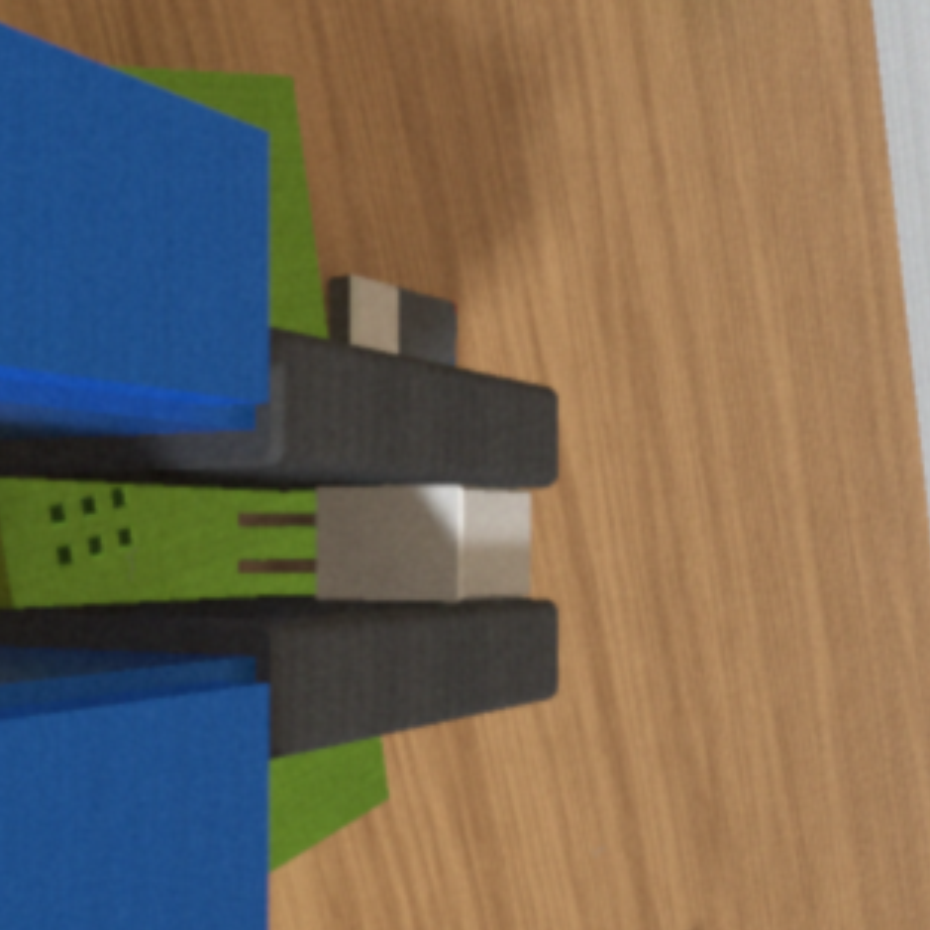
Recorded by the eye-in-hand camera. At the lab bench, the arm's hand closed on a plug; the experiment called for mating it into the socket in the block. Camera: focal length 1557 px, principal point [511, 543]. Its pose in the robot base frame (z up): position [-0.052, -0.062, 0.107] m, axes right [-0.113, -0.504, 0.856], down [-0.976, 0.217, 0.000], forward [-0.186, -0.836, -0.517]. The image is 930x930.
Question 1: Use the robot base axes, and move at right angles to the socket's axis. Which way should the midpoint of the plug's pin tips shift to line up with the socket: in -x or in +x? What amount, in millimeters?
+x, 1.4 mm
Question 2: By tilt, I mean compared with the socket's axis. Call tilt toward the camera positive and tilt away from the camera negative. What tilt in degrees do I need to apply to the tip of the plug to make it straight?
-5°
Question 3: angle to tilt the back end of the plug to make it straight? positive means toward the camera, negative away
+5°
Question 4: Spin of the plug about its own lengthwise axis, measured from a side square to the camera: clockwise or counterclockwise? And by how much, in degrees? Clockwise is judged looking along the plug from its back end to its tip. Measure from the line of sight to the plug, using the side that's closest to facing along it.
0 degrees
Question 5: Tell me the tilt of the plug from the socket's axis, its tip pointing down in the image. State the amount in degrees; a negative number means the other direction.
0
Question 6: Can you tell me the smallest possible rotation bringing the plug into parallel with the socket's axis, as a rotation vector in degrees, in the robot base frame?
[-5, 1, 0]
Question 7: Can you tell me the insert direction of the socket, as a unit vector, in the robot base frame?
[0.00, 0.00, -1.00]
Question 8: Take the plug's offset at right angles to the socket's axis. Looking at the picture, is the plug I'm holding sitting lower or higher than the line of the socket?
lower
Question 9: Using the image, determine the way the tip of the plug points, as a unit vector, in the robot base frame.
[0.02, 0.09, -1.00]
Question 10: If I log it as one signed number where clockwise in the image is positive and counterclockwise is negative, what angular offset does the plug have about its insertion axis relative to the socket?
13°
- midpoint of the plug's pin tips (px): [269, 543]
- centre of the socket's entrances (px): [93, 526]
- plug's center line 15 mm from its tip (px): [438, 543]
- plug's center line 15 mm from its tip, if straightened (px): [429, 543]
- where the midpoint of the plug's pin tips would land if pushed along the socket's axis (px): [93, 543]
